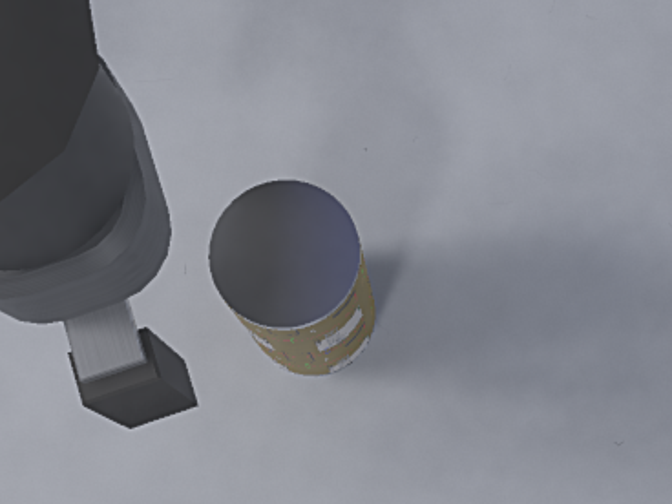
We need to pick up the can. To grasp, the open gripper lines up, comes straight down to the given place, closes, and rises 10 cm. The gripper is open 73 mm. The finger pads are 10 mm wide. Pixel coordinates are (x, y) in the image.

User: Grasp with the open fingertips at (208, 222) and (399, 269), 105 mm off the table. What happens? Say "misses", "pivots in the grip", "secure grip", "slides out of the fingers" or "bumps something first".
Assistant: secure grip
